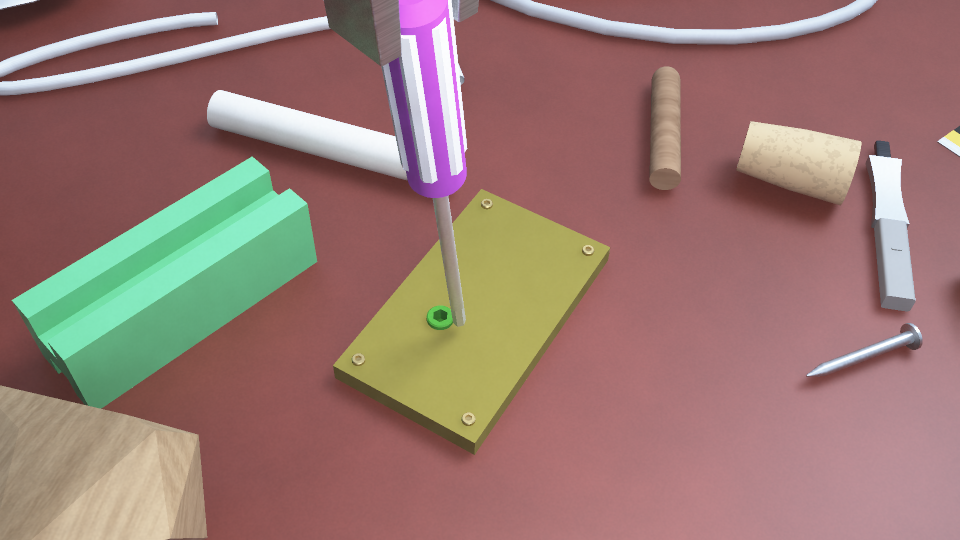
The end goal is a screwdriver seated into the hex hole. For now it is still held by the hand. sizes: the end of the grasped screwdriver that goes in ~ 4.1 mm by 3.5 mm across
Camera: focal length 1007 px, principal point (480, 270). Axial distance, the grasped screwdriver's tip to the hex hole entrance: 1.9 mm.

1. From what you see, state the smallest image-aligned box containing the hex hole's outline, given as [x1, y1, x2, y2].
[433, 309, 447, 321]
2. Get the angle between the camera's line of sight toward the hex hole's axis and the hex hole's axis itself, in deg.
36°
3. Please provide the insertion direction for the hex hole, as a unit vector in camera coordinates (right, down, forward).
[-0.02, 0.63, 0.78]
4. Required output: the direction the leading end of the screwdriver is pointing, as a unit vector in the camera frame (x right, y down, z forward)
[0.06, 0.52, 0.85]
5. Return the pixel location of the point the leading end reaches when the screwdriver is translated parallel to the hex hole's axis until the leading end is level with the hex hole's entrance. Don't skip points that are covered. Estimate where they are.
(459, 325)
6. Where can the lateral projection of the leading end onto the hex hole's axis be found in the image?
(440, 311)
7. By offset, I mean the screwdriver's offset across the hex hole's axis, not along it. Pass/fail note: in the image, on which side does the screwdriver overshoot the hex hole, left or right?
Right
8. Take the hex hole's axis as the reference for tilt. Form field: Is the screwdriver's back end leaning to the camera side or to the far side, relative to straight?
The back end leans 7° to the camera side.
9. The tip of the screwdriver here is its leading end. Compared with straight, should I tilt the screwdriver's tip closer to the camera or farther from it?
Closer to the camera.
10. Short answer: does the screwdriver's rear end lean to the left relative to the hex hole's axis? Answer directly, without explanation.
Yes
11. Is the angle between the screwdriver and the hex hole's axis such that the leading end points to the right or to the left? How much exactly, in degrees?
Right, 4°
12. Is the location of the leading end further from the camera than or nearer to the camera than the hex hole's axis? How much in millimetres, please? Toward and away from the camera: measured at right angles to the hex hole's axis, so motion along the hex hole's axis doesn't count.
Nearer, 3.8 mm
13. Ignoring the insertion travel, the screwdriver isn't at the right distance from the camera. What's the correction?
Move it farther from the camera.
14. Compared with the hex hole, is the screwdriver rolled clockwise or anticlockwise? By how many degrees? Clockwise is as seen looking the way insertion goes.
Clockwise, 15°
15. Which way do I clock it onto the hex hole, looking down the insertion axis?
Counterclockwise
